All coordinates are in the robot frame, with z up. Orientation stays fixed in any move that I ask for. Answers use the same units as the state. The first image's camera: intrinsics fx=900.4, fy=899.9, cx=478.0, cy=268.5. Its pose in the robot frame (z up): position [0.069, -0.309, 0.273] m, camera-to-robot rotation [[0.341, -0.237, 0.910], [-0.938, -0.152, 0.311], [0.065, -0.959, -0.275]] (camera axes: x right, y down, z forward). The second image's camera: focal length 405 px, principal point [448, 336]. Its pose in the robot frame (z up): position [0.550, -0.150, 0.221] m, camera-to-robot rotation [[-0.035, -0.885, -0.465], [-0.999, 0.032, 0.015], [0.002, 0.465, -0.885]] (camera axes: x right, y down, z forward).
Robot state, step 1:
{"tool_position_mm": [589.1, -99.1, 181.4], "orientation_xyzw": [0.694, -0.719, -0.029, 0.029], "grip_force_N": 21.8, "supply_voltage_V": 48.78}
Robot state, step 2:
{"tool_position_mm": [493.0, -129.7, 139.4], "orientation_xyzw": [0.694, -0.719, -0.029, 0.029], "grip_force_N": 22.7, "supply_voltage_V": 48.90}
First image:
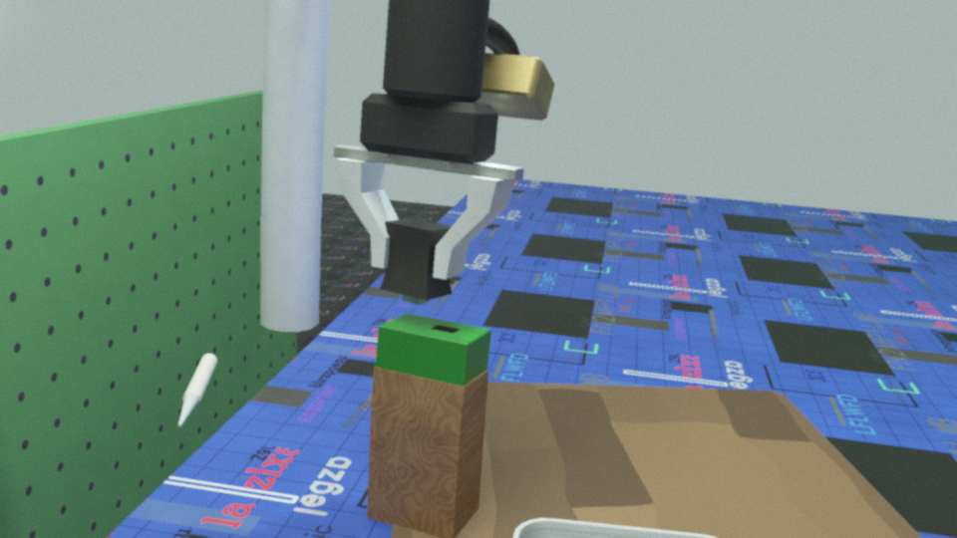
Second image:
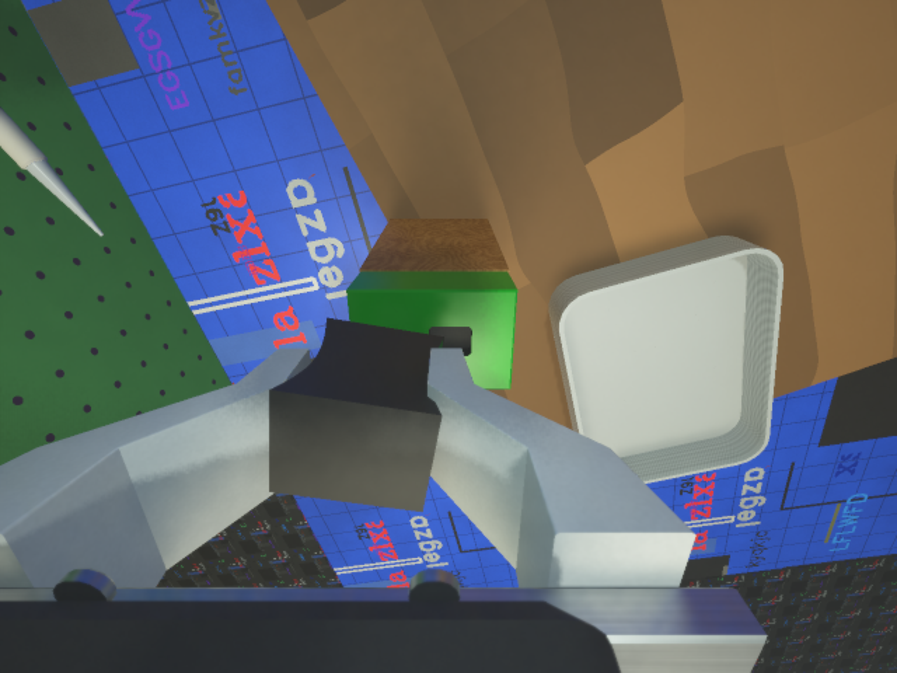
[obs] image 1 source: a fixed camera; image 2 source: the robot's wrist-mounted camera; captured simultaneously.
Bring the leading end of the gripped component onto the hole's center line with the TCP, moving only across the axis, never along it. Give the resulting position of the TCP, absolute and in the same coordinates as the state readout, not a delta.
[492.3, -148.7, 139.4]
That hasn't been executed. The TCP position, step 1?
[589.1, -99.1, 181.4]
